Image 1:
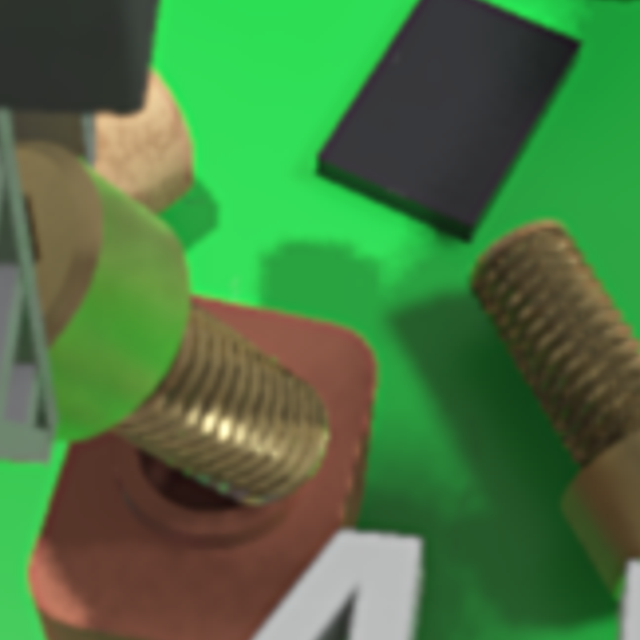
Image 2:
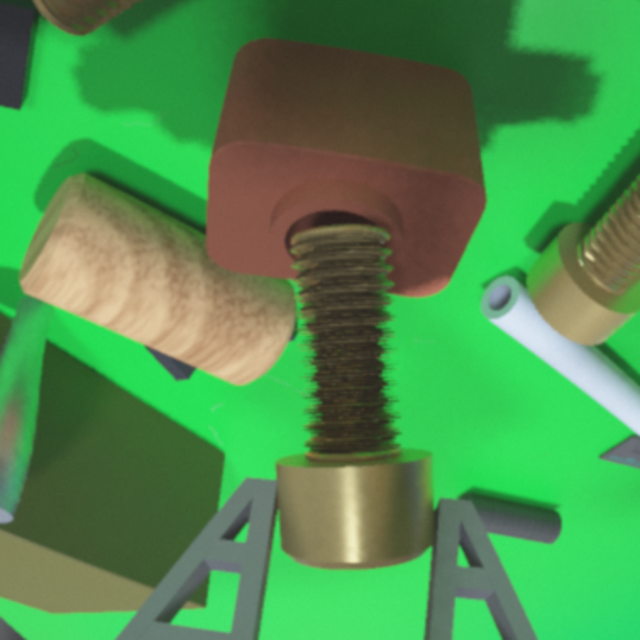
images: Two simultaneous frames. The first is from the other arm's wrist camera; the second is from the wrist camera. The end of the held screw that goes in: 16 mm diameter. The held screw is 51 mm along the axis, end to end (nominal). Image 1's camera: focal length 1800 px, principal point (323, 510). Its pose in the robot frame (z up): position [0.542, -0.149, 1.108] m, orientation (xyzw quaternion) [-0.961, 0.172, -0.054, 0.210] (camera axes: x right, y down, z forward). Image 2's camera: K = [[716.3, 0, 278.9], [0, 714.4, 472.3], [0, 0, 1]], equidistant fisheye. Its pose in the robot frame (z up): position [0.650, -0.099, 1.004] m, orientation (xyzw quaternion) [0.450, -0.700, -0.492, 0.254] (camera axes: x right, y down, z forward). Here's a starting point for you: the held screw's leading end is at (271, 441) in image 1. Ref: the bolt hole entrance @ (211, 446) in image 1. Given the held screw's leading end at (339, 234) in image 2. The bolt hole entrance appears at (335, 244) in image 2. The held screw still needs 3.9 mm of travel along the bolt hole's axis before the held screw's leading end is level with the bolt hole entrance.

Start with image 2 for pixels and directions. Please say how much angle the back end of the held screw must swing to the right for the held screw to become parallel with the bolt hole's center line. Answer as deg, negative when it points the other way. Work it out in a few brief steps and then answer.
Tip at (339, 234)
50 mm back along its center line: (358, 548)
If it were straight, that would be at (320, 542)
The difference has a component of 43.9 px to the right
At about 7.04 px/mm, that's 43.9 / 7.04 = 6.2 mm
Its back end leans asin(6.2 / 50) = 7° that way, so its tip points to the left
Answer: -7

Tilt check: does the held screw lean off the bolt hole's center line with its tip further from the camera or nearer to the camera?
Nearer

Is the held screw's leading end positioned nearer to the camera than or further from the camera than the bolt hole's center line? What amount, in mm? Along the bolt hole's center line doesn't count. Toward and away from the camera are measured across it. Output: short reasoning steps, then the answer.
Image 2: tip at (339, 234), bolt hole at (335, 244)
Image 1: tip at (271, 441), bolt hole at (211, 446)
Let g be the gap along the axis, d the offset away from image 2's camera, and s the offset to the right in image 2
s ≈ 0.6 mm
In image 2 it looks -1.7 mm out along the axis: 0.75 g + 0.66 d = -1.7
In image 1 it looks 6.8 mm across the axis (right is positive): -0.99 d - 0.17 s = 6.8
Solving: g = 3.9 mm, d = -7.0 mm
Answer: Nearer, 7.0 mm
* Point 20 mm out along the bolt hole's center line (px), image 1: (206, 359)
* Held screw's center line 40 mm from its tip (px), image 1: (52, 302)
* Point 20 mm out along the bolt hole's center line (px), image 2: (329, 342)
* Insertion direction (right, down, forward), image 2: [0.09, -0.92, 0.39]
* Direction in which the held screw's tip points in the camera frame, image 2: [-0.06, -0.99, -0.13]
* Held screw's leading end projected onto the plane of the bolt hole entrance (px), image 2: (340, 216)
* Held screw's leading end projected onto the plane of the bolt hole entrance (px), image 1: (270, 456)
